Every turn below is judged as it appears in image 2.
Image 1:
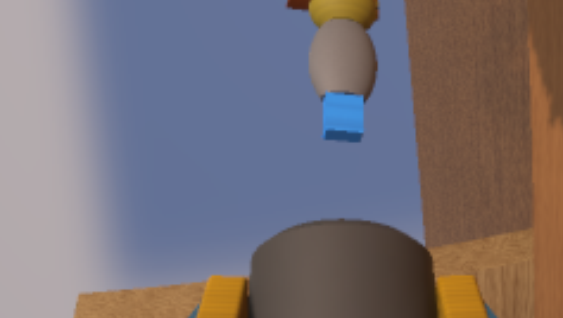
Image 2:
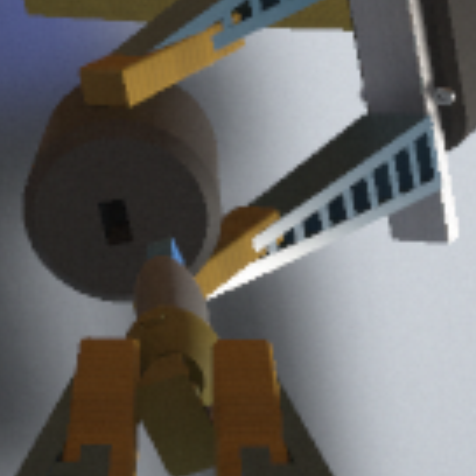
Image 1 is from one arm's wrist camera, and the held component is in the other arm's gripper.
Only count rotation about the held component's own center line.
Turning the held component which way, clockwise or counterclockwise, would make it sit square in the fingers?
Clockwise
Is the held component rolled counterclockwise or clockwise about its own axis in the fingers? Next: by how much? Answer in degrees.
Counterclockwise, 22°
